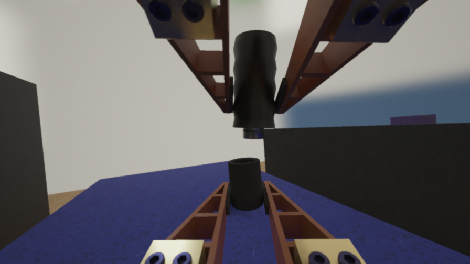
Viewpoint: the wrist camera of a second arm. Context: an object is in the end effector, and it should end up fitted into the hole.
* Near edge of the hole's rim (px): (243, 162)
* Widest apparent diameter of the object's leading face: 21 px
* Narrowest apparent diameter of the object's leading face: 2 px
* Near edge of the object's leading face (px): (253, 139)
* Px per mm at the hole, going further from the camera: 0.4
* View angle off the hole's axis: 79°
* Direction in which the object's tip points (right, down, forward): [-0.01, 1.00, 0.07]
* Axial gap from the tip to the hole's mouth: 11.6 mm
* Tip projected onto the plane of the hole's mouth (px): (255, 159)

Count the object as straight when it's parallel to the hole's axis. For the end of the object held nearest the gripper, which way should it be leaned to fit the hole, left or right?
left

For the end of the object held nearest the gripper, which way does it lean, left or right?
right

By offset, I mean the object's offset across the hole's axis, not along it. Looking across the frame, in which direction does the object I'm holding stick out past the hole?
To the right.

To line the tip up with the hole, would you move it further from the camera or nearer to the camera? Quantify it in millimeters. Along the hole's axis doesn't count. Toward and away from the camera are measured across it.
Hard to tell from this view: somewhere between 4.0 mm nearer and 8.0 mm further. A closer look or another angle would help.

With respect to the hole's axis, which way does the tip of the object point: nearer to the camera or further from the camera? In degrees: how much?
Further, 2°
